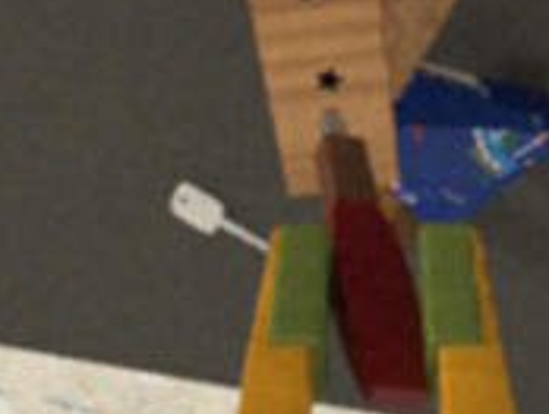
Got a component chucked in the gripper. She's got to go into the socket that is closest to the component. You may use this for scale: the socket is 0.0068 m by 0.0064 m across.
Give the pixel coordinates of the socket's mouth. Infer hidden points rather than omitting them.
(329, 80)
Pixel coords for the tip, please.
(330, 114)
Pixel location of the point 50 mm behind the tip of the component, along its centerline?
(371, 287)
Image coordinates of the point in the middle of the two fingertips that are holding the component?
(375, 256)
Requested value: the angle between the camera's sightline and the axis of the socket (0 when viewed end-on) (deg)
31°
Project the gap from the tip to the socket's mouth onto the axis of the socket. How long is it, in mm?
17.0 mm
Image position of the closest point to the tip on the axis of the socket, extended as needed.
(331, 124)
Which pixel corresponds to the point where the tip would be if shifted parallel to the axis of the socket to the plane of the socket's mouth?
(328, 71)
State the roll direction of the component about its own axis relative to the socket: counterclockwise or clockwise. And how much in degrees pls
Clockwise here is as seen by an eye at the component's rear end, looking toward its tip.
Unclear from this view: probably between 47° clockwise and 13° clockwise. A closer look or another angle would help.
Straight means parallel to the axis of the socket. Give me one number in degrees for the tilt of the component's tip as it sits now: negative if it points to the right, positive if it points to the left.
+6°
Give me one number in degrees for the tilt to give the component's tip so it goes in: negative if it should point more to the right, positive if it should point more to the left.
-6°
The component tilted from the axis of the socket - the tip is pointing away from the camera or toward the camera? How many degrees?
Toward, 1°
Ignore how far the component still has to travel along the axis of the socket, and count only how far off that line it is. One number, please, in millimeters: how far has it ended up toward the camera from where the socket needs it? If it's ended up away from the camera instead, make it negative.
+2.2 mm
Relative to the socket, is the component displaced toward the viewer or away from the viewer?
Toward the viewer
